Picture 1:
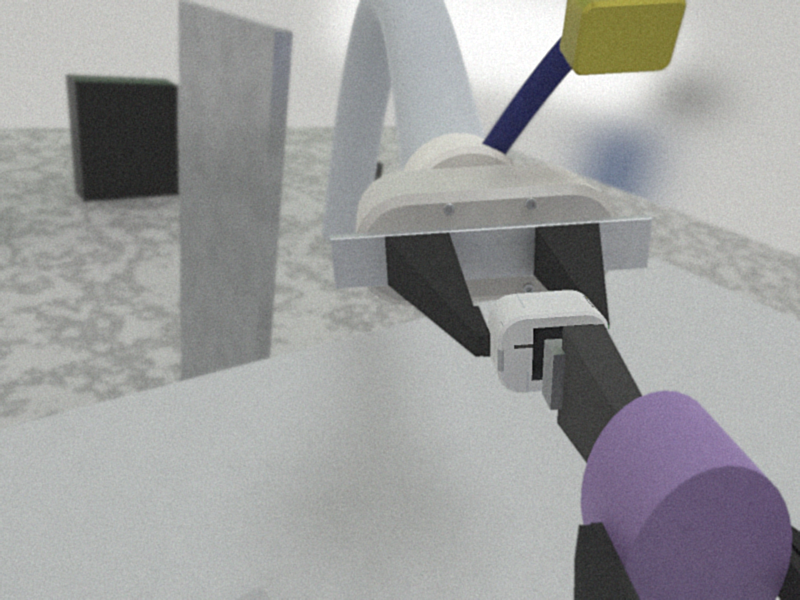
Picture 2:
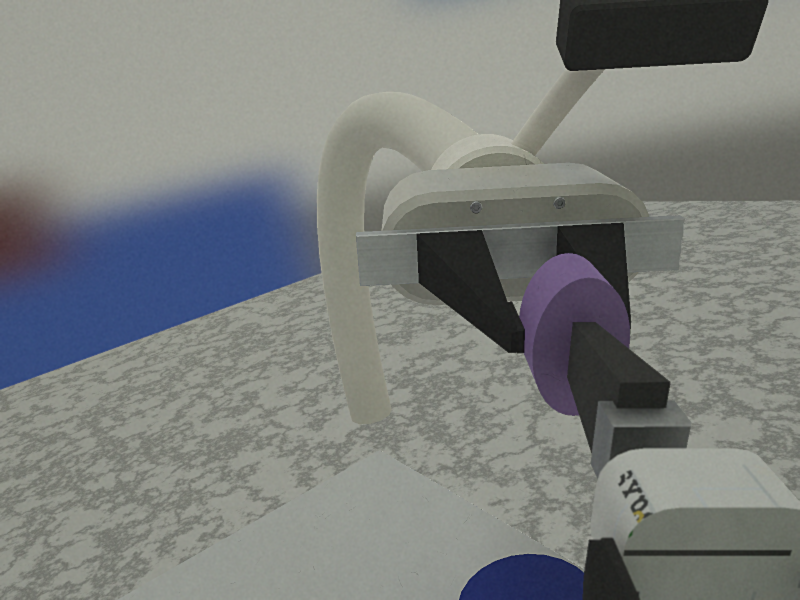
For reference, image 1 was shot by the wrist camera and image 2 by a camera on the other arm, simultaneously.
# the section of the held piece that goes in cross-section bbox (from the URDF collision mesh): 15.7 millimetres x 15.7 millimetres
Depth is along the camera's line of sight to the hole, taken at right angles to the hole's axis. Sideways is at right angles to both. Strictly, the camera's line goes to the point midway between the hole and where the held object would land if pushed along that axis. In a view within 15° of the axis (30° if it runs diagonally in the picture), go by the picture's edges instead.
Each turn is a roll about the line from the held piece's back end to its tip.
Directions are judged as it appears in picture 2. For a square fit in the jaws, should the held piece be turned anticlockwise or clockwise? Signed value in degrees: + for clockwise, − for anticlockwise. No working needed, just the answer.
-2.5
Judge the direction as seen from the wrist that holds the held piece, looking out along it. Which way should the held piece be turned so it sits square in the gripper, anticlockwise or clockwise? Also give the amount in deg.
clockwise, 2.5 deg
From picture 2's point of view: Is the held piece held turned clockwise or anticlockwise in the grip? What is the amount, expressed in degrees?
clockwise, 2.5 deg
